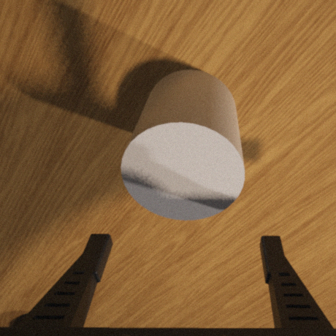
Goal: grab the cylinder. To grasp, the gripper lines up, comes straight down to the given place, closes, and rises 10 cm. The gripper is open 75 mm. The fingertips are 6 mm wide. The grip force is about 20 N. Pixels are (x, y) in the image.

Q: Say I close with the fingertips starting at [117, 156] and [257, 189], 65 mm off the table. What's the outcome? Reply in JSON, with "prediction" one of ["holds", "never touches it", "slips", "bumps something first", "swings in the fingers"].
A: {"prediction": "holds"}
